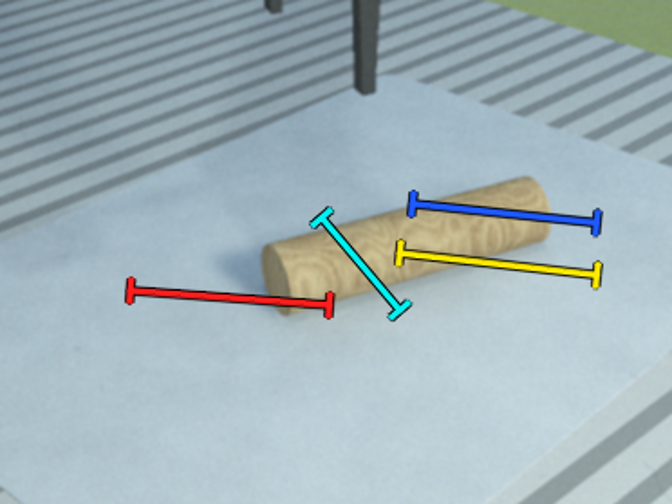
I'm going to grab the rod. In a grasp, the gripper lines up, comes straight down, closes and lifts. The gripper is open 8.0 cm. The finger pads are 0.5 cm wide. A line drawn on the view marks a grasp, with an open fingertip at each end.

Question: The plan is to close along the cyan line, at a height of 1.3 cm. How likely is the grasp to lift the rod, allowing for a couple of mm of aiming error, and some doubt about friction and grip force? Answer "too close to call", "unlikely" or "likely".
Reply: likely
